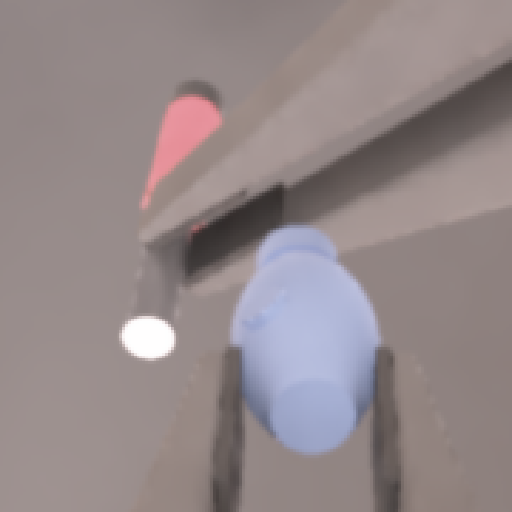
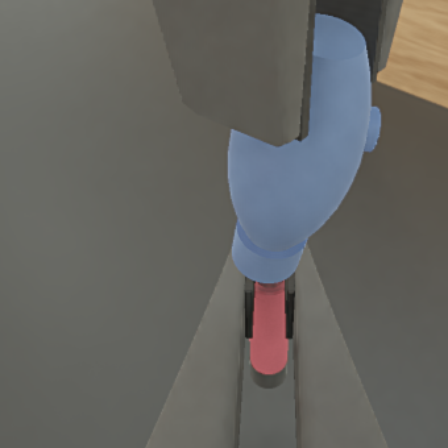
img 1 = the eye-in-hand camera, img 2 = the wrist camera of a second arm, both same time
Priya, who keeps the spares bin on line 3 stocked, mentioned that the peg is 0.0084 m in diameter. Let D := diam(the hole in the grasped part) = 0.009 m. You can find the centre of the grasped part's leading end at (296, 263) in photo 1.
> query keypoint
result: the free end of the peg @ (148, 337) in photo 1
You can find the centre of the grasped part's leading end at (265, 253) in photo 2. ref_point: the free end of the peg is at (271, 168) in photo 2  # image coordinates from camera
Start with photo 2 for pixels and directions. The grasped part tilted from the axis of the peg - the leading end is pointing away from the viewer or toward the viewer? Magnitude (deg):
away, 10°
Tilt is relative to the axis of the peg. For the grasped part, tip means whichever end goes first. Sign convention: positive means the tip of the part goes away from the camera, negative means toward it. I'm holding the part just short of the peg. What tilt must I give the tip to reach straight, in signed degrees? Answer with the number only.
-10
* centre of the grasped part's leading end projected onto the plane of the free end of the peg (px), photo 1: (297, 257)
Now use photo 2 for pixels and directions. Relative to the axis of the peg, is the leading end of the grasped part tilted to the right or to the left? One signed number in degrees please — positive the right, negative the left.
-9
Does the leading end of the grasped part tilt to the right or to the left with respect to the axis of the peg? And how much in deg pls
left, 9°
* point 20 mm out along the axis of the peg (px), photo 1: (131, 417)
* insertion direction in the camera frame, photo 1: [-0.02, -0.54, 0.84]
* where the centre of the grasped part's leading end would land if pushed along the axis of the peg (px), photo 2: (265, 260)
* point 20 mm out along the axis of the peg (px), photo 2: (272, 97)
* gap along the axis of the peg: 1.9 mm
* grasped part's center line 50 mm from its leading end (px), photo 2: (326, 37)
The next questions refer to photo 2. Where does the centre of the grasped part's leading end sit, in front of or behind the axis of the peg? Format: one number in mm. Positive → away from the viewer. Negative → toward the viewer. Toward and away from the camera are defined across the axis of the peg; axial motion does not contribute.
-30.9
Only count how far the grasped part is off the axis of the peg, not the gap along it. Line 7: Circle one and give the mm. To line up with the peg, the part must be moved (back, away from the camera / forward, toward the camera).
Back, away from the camera, 30.9 mm
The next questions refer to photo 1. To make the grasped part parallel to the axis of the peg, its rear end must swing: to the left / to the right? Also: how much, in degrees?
left, 1°
